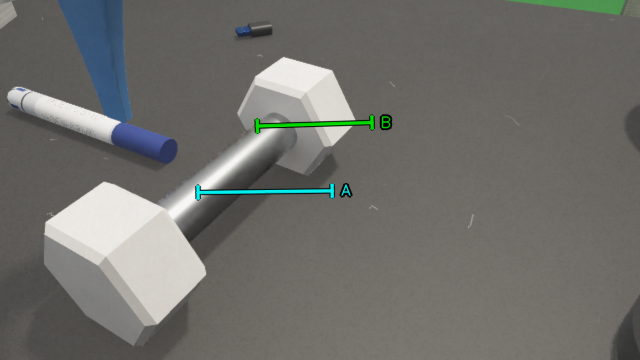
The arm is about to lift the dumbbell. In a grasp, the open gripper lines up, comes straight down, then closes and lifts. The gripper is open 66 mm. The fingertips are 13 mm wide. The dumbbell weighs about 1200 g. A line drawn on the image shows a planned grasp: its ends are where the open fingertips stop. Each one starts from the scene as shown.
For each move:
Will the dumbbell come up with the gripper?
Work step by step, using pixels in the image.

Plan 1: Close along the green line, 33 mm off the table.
Open fingertips: [257, 126] and [371, 122]
Way in: a finger hits the dumbbell at [255, 124].
Answer: No

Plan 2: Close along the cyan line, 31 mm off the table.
Open fingertips: [198, 192] and [332, 190]
Way in: a finger hits the dumbbell at [192, 183].
Answer: No
